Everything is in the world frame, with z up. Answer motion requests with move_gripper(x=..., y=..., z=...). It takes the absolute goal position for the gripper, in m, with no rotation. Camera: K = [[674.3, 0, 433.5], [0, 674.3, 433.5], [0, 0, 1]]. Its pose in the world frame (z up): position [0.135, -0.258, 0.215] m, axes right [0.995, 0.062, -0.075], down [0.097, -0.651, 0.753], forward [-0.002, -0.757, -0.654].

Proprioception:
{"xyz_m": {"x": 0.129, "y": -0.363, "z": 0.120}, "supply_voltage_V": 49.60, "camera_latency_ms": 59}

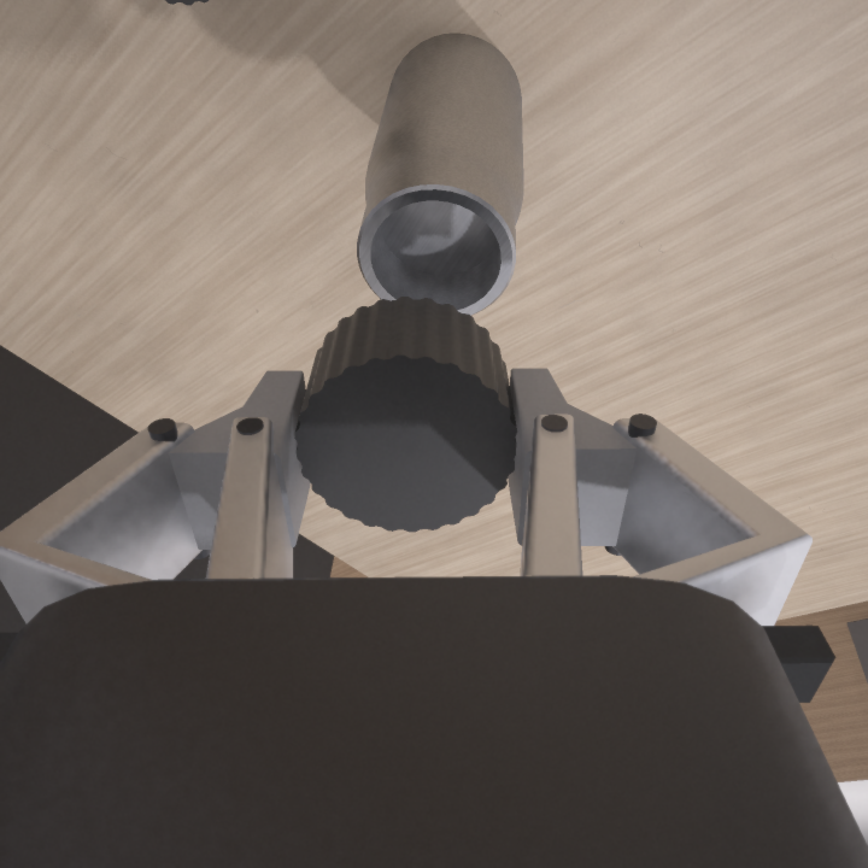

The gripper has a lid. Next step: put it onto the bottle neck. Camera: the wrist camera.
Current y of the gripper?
-0.363 m
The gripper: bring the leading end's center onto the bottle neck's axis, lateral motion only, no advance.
move_gripper(x=0.132, y=-0.351, z=0.120)
